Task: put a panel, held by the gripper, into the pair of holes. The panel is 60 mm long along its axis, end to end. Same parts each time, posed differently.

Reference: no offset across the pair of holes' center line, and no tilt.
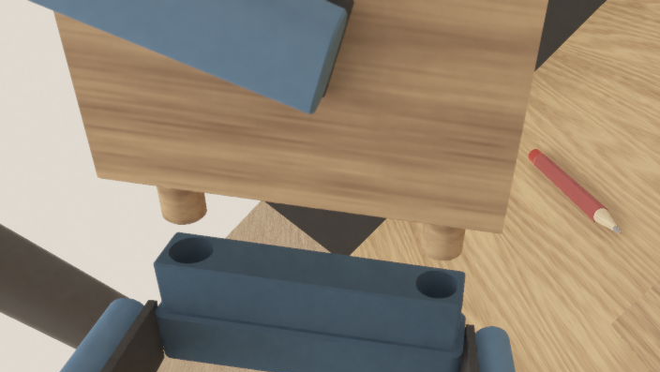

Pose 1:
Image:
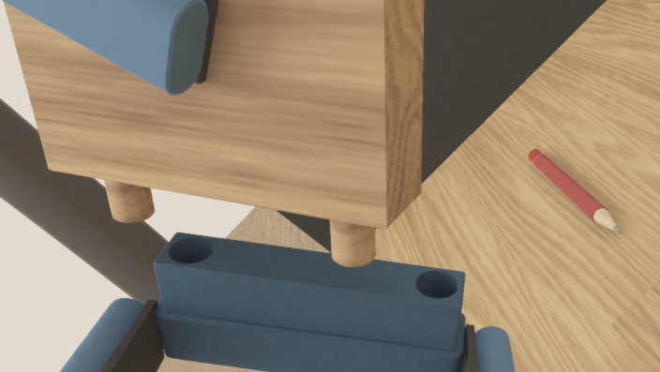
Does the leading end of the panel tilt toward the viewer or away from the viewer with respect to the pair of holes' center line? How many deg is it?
11° toward
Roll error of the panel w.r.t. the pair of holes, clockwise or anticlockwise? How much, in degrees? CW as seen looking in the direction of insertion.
14° clockwise
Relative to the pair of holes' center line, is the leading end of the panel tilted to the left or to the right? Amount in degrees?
1° right
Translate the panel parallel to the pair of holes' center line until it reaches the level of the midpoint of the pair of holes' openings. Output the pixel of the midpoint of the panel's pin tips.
[240, 256]

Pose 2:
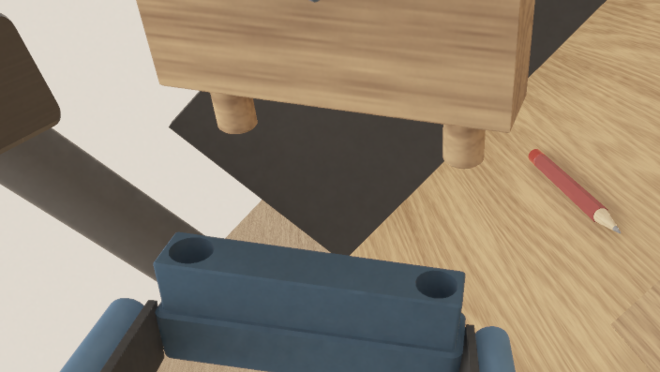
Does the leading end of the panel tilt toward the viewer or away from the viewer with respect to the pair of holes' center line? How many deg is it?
1° toward
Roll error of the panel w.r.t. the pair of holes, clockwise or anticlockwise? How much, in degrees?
11° clockwise
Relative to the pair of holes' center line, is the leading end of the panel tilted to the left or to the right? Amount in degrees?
5° right
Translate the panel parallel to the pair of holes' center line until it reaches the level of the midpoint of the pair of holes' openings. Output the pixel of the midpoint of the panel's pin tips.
[345, 217]

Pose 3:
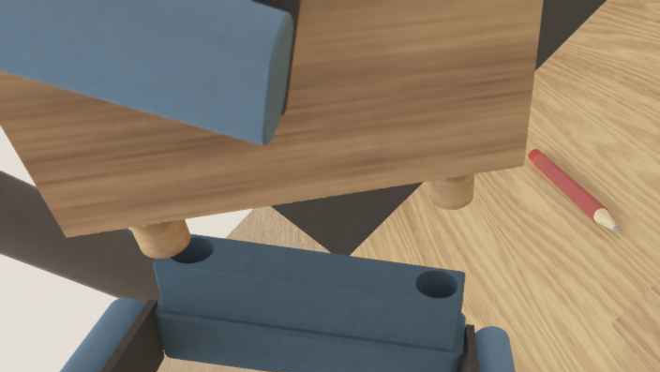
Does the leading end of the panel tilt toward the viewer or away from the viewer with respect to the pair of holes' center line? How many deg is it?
7° away
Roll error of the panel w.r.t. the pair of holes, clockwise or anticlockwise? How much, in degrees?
20° anticlockwise
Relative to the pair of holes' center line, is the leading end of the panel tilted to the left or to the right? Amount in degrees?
7° right
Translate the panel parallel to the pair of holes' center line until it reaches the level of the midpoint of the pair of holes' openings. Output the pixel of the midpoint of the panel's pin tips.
[316, 290]

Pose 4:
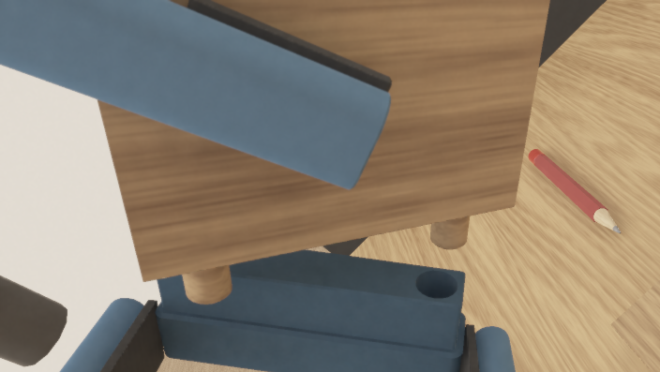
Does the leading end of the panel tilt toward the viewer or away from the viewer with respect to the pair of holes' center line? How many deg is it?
2° toward
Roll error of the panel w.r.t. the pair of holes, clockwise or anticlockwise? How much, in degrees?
31° anticlockwise
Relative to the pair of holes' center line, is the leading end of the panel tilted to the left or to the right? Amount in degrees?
1° right
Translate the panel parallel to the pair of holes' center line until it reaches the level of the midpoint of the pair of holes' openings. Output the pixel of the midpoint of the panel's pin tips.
[338, 266]

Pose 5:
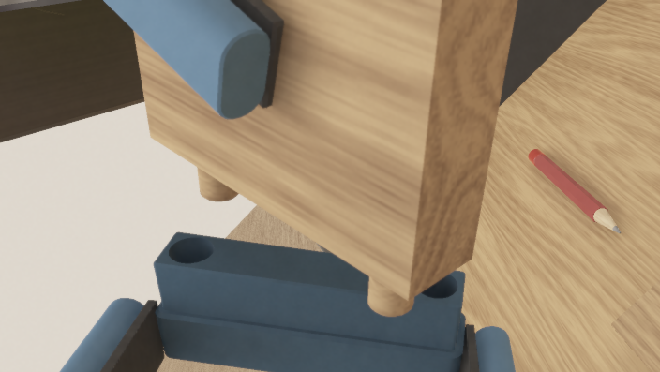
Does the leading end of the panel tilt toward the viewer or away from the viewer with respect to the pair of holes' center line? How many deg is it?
3° toward
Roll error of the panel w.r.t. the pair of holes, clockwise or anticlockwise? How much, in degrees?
34° clockwise
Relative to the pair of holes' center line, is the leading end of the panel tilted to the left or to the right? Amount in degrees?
1° left
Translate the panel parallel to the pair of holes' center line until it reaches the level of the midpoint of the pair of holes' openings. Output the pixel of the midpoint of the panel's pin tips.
[298, 265]

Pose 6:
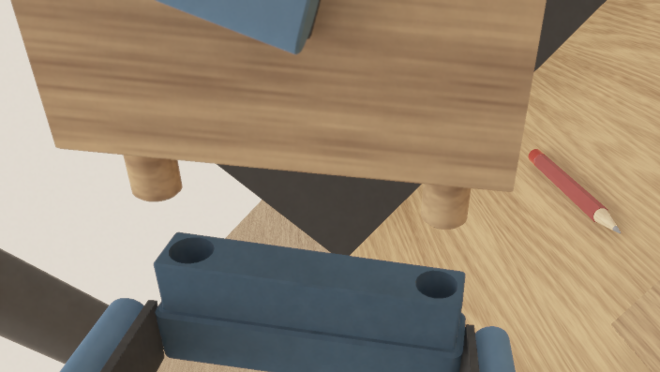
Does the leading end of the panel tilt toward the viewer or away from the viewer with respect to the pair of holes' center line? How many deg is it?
2° toward
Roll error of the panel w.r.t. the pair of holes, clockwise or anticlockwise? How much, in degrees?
3° anticlockwise
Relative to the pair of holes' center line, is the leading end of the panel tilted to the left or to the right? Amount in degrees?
1° right
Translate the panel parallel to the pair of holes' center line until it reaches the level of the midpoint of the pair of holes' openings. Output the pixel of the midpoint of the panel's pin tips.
[304, 288]

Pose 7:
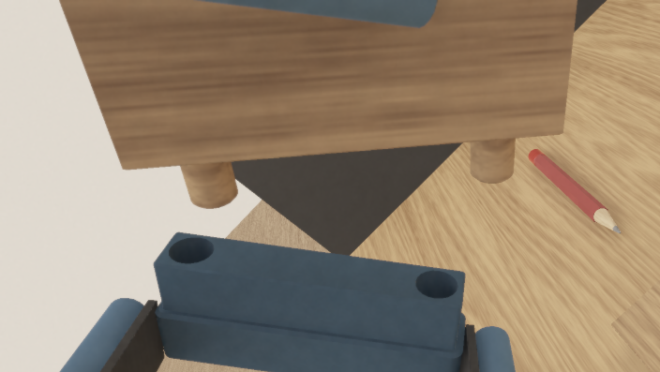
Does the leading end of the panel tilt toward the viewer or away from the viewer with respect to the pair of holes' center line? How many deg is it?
1° toward
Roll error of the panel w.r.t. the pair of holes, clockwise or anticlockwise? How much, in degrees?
13° anticlockwise
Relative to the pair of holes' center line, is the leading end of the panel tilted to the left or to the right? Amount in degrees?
7° right
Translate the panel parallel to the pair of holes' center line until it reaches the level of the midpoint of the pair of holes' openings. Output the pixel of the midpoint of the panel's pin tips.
[354, 272]
